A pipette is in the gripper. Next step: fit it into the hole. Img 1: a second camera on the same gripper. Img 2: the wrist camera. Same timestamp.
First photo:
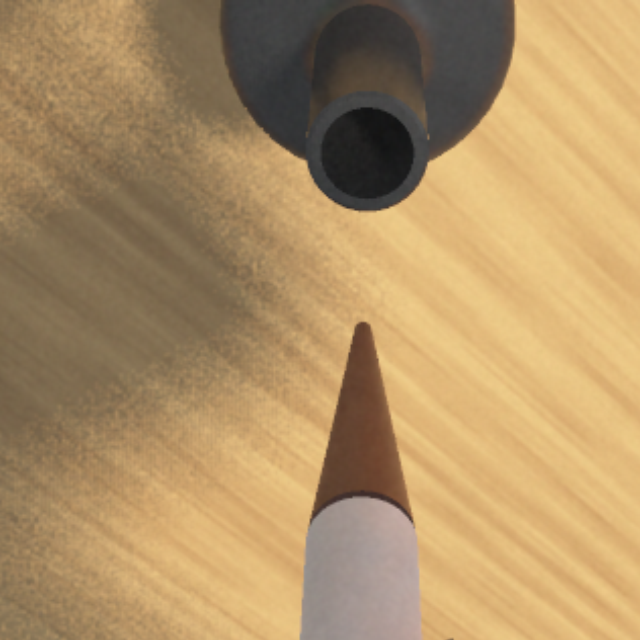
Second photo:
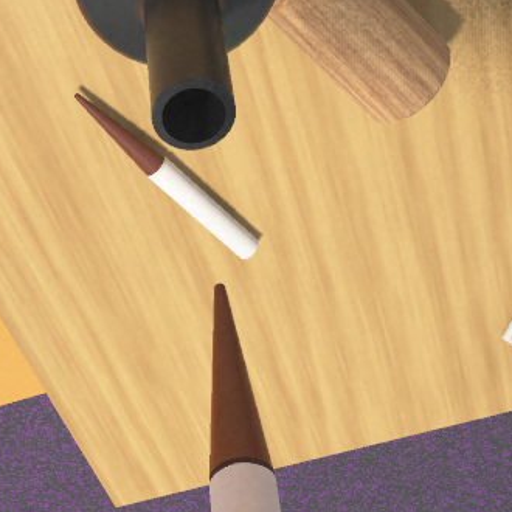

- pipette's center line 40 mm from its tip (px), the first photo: (361, 604)
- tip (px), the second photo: (219, 287)
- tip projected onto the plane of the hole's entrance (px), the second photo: (198, 112)
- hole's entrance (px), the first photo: (367, 154)
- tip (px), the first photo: (363, 329)

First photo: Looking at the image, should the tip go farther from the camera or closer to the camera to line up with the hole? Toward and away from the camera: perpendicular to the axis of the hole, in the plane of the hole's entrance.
closer

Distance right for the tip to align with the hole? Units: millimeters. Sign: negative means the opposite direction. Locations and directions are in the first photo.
0.3

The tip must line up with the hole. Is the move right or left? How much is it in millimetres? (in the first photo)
right, 0.3 mm
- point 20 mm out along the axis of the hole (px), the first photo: (367, 227)
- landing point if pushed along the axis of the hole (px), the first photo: (364, 162)
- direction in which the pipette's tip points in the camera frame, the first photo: [0.00, -0.59, 0.81]
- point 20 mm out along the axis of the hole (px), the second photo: (203, 197)
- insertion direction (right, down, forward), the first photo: [0.00, -0.59, 0.81]
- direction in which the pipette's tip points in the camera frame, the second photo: [-0.03, -0.75, 0.66]
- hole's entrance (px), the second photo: (193, 116)
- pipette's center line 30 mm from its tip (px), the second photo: (240, 463)

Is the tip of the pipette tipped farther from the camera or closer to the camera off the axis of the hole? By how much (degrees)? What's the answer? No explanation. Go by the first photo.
0°
